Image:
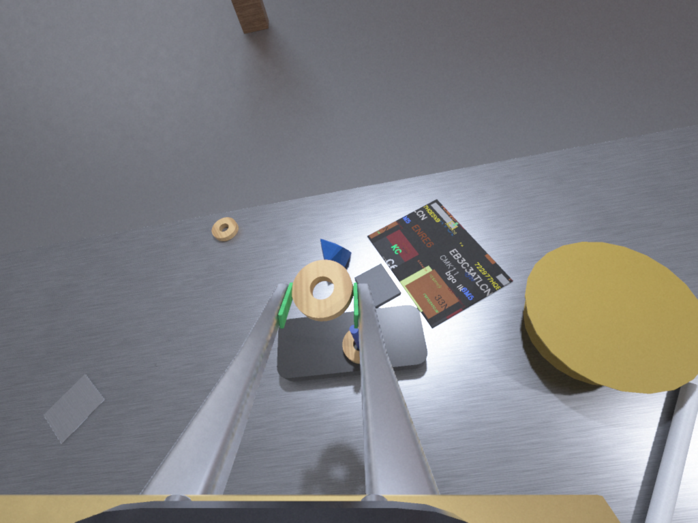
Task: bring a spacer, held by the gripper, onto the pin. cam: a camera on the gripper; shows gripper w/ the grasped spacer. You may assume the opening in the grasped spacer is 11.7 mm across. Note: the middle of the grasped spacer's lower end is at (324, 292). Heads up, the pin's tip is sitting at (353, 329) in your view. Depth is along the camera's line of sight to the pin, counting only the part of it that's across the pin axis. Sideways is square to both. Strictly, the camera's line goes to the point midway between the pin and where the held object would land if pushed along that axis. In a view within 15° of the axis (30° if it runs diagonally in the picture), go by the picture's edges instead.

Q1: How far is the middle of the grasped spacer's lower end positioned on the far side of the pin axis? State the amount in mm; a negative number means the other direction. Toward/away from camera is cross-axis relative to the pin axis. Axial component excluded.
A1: -4
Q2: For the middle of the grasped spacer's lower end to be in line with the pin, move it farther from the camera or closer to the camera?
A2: Farther
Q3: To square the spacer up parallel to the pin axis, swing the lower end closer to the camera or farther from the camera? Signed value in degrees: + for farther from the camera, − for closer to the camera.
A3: -4
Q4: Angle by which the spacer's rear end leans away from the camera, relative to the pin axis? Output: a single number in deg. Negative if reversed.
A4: -4
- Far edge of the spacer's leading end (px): (313, 268)
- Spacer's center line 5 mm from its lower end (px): (322, 288)
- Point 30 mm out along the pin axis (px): (347, 314)
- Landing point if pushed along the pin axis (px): (347, 337)
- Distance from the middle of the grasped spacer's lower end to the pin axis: 7 mm
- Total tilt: 4 deg
